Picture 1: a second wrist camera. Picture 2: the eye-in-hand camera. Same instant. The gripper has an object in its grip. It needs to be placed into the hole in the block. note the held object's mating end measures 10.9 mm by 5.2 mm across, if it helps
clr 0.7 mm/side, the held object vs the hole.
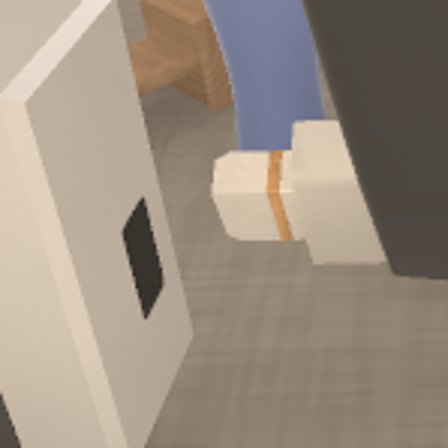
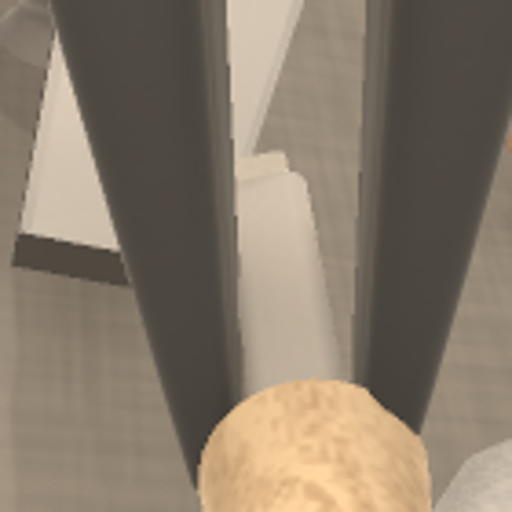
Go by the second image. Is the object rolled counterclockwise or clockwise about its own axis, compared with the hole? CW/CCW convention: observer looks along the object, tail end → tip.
Counterclockwise

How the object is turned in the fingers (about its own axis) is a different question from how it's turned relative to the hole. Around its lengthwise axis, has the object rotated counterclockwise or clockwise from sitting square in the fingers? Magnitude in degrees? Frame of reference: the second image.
7 degrees counterclockwise

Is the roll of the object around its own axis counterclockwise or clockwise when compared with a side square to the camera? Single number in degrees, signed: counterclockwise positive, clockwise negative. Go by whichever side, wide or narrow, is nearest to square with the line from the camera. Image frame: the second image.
2

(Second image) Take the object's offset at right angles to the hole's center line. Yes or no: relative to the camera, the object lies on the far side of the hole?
Yes

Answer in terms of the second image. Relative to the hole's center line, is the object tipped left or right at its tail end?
Right

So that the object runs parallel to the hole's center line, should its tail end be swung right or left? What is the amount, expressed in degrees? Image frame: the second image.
6 degrees left

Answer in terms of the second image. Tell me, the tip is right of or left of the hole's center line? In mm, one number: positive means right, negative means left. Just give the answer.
10

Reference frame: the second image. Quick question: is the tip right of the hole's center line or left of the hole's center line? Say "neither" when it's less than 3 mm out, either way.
Right

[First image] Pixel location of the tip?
(221,198)

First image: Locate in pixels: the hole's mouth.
(144,258)

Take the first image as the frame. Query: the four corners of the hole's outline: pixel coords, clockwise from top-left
(143,193), (165,282), (145,322), (121,231)

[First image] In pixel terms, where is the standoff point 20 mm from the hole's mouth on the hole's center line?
(331,265)

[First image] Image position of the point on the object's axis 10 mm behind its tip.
(311,196)

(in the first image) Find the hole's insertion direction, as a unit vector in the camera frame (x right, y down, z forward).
[-1.00, -0.03, 0.10]

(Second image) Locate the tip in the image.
(266,187)

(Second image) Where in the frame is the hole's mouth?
(176,140)

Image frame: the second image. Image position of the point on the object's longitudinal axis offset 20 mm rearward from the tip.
(289,330)

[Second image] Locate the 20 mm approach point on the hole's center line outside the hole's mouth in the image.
(167,271)

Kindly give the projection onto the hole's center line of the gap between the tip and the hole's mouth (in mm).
6

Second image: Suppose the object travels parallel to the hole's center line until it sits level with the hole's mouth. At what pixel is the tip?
(266,152)

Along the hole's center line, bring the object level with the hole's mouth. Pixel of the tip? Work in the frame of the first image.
(171,196)

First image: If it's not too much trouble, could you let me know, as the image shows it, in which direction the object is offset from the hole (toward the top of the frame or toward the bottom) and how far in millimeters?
Toward the top of the frame, 7 mm

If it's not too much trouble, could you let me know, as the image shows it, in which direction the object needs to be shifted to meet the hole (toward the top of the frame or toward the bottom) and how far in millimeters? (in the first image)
Toward the bottom of the frame, 7 mm

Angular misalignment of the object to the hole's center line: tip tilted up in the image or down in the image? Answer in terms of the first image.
Down
